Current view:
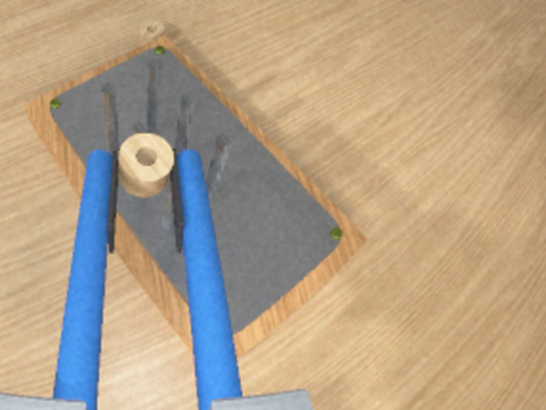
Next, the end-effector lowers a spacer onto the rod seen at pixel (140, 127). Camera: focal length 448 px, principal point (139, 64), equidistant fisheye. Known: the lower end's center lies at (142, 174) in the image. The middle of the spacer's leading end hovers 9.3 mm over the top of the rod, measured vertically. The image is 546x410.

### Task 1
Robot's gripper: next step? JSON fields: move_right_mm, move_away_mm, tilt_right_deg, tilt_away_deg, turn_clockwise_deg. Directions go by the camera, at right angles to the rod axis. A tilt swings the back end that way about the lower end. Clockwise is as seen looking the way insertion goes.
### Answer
{"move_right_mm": -1.0, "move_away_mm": 26.0, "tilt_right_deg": -5, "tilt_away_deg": 1, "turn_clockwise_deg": 0}
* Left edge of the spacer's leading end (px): (117, 173)
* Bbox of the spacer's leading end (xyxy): [117, 152, 168, 197]
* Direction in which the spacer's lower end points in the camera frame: [-0.09, 0.65, 0.76]
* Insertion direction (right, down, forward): [0.00, 0.66, 0.75]
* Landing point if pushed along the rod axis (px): (142, 185)
